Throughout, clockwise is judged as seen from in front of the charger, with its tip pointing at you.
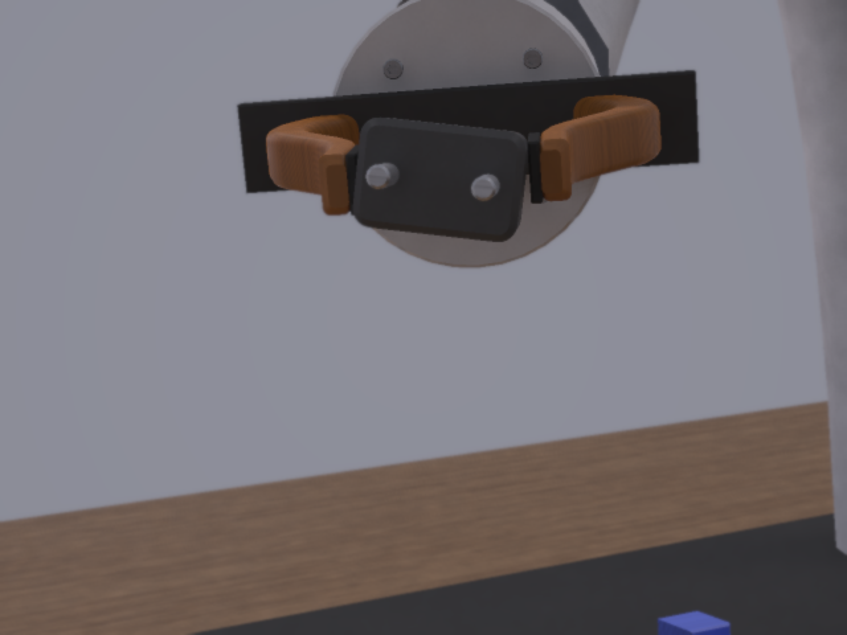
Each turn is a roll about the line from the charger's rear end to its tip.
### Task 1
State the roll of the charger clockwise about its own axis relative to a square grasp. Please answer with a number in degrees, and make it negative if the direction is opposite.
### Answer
10
